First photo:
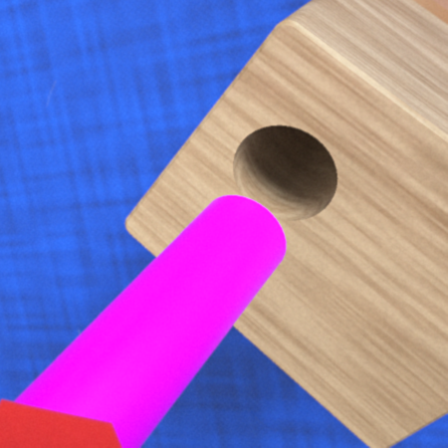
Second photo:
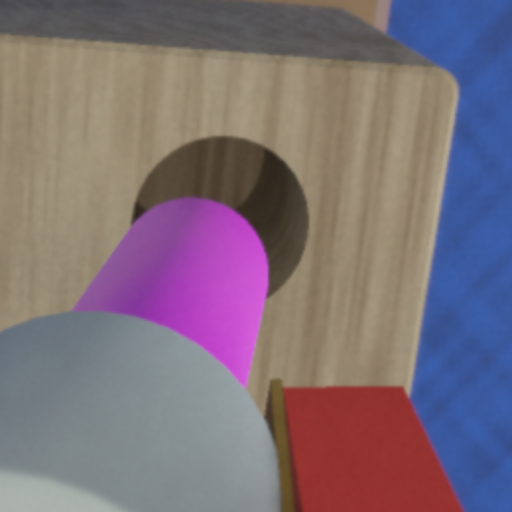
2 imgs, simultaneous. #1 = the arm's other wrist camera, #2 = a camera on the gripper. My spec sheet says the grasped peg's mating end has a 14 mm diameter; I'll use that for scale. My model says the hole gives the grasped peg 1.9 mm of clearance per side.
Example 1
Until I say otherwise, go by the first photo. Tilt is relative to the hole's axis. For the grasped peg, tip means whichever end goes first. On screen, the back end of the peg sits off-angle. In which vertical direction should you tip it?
Up
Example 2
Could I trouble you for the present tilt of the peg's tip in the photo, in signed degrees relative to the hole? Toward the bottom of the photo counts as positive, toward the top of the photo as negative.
-7°
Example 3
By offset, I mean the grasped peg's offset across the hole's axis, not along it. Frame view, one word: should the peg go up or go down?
up
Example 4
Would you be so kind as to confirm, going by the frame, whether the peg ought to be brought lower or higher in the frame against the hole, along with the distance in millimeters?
Higher, 3.9 mm
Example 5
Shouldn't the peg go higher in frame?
Yes
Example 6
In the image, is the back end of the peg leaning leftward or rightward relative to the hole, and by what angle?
Leftward, 6°
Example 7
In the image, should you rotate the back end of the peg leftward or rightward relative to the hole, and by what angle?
Rightward, 6°
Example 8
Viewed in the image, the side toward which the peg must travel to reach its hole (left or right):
Right
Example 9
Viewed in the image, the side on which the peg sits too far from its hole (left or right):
Left
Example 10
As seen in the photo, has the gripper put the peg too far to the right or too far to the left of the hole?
It has put it too far to the left.
